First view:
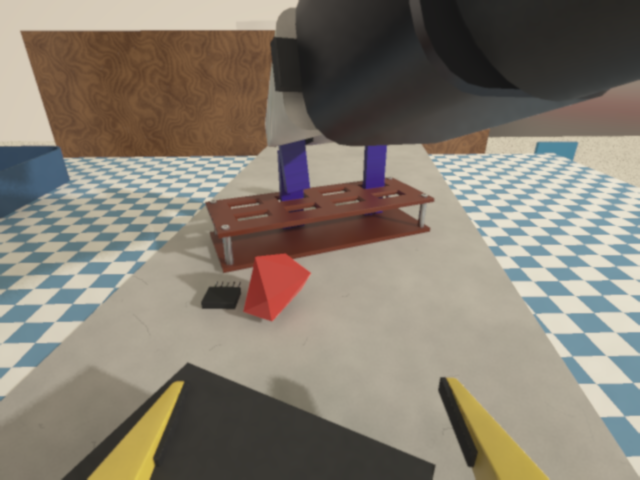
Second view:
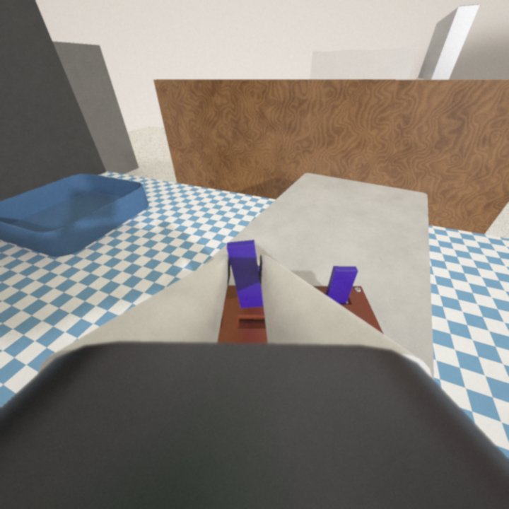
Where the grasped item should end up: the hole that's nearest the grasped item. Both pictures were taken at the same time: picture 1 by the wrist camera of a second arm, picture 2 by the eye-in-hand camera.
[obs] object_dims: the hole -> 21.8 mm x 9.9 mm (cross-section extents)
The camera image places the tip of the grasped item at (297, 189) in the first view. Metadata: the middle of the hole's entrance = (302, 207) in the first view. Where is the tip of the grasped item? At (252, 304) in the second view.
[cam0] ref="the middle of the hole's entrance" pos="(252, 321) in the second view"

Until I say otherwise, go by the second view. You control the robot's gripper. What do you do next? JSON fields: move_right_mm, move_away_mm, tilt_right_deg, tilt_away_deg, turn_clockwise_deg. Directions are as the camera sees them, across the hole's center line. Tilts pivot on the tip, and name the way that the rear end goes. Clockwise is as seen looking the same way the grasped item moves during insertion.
{"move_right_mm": -0.2, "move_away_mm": -8.5, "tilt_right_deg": 6, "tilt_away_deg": 0, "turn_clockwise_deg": 2}
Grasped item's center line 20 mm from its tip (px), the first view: (294, 162)
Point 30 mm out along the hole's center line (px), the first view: (301, 165)
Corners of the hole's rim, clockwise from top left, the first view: (285, 207), (314, 202), (319, 207), (290, 211)
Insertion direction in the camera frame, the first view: [0.00, 0.90, 0.44]
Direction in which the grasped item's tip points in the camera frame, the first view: [0.09, 0.87, 0.48]
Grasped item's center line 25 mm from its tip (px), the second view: (247, 282)
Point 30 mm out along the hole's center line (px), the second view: (251, 296)
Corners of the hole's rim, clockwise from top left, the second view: (238, 316), (265, 316), (266, 327), (238, 327)
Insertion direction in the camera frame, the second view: [0.01, 0.78, 0.63]
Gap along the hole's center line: 10.4 mm
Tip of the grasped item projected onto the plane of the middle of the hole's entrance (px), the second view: (252, 312)
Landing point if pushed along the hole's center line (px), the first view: (298, 203)
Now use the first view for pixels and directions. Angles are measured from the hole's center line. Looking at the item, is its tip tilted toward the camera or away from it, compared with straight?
away
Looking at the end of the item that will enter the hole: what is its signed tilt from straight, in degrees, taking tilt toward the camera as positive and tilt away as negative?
-2°
